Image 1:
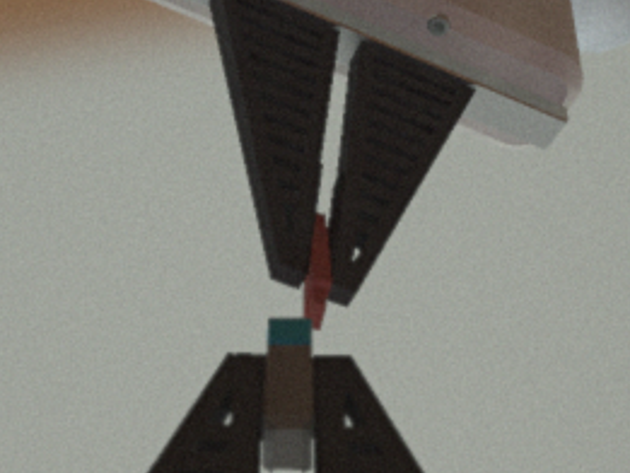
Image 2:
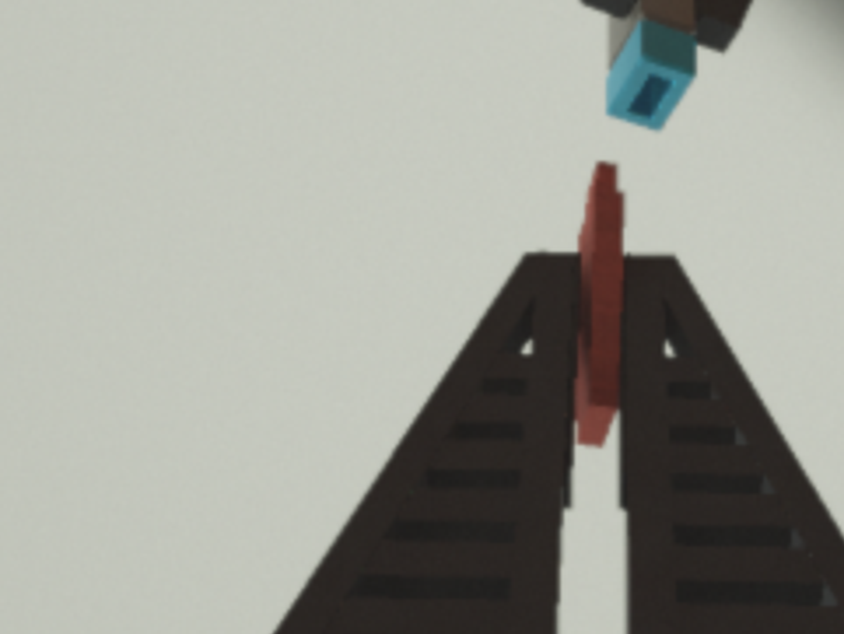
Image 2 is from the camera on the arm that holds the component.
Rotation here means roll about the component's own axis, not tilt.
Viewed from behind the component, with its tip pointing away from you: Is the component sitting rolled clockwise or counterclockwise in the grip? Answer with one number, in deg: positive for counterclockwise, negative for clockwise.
-11.3

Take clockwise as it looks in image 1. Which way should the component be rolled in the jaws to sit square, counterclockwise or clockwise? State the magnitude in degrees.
clockwise, 11.3°

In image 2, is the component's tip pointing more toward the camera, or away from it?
away

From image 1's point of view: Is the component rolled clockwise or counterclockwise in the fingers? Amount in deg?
counterclockwise, 11.3°
